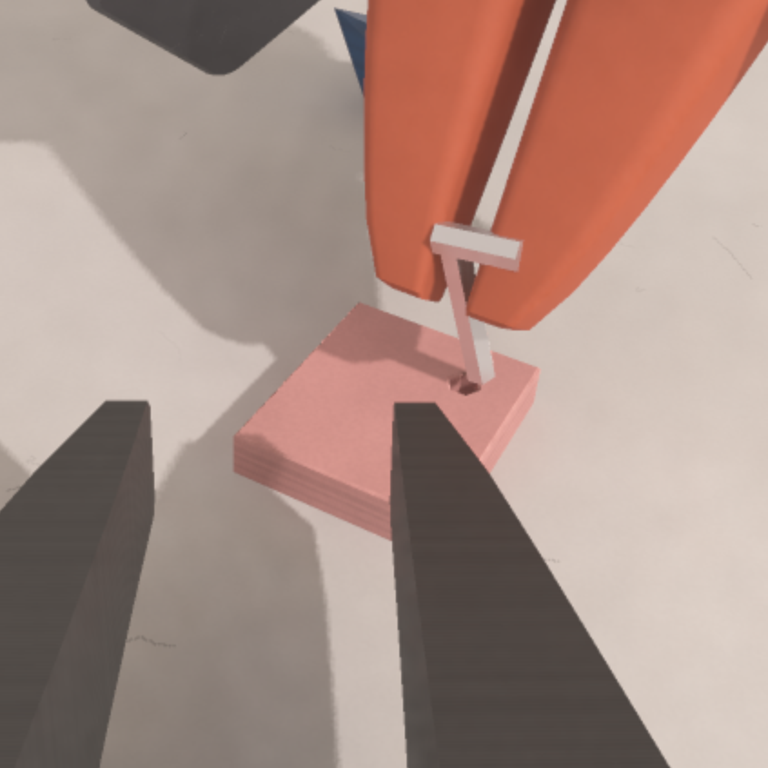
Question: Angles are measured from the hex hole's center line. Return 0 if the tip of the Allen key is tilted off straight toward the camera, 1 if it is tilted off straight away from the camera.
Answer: 1
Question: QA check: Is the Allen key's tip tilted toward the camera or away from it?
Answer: The tip is tilted 13.3° away from the camera.
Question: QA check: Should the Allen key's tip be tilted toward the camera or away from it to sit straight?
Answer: The tip should be tilted 13.3° toward the camera.
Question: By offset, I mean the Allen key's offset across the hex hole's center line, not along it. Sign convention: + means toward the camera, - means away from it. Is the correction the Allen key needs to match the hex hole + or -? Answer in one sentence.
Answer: The correction is -.
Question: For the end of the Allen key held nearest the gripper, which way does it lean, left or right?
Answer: left
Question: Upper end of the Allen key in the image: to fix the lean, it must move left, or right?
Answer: right
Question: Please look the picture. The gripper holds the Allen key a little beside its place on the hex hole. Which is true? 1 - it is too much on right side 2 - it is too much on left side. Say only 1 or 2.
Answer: 1
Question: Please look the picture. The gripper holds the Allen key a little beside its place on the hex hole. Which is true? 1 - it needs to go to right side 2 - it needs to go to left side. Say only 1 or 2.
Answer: 2
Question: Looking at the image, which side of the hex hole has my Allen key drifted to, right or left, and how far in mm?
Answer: Right, 3 mm
